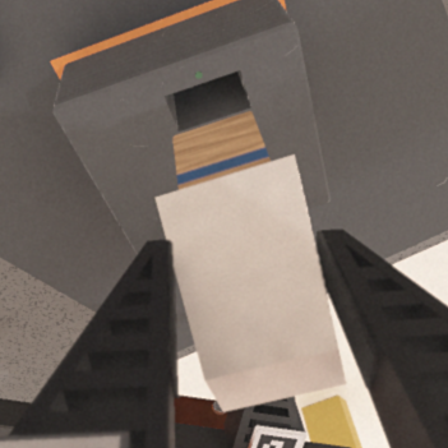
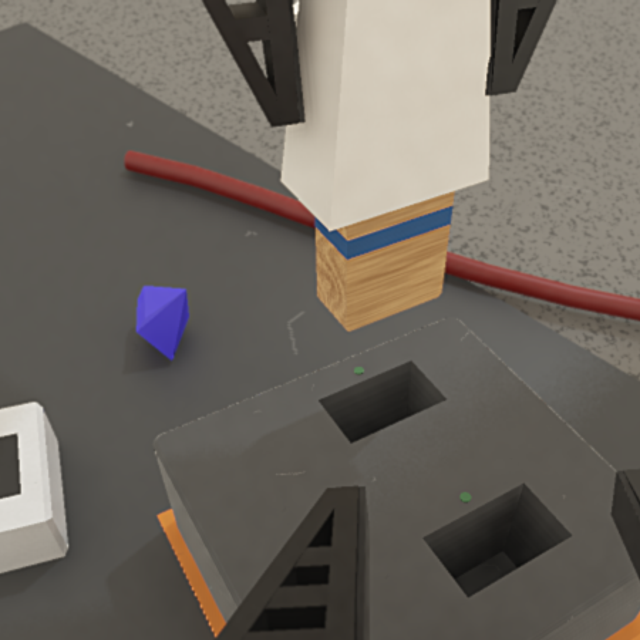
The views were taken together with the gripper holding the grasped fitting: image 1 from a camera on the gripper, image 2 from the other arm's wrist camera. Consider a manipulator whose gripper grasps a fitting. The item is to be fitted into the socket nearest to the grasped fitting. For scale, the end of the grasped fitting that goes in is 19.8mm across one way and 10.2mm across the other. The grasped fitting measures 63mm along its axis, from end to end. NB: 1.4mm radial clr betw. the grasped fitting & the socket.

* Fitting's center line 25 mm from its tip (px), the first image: (233, 207)
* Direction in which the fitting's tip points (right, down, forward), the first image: [-0.05, -0.61, 0.79]
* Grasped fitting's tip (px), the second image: (379, 298)
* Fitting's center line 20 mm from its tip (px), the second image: (384, 201)
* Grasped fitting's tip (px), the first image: (216, 139)
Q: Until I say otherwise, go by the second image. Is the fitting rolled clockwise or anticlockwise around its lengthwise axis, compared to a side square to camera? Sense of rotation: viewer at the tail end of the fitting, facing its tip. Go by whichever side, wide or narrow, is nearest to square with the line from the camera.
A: Anticlockwise
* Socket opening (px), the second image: (382, 399)
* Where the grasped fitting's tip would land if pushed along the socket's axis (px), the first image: (205, 92)
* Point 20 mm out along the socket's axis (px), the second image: (387, 325)
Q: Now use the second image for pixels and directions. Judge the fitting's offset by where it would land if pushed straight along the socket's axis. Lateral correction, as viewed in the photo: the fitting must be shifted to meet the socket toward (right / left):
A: Right
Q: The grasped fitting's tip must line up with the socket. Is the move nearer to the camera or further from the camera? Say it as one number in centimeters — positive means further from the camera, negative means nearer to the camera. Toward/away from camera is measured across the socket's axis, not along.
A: -0.28
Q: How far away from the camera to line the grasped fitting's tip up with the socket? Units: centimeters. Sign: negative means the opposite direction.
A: -0.28
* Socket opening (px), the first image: (208, 102)
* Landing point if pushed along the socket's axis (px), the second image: (375, 389)
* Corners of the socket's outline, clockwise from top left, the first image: (164, 96), (240, 69), (251, 107), (178, 131)
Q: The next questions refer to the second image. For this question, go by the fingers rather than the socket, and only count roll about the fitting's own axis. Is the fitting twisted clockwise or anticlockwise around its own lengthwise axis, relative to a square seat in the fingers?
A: Anticlockwise
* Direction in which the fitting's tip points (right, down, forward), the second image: [-0.03, 0.69, 0.72]
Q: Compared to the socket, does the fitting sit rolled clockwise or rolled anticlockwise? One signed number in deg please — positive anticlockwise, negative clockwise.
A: 0
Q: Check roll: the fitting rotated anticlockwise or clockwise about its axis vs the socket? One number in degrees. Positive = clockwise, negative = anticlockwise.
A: 0
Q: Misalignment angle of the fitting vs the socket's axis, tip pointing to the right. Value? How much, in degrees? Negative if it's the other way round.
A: 0
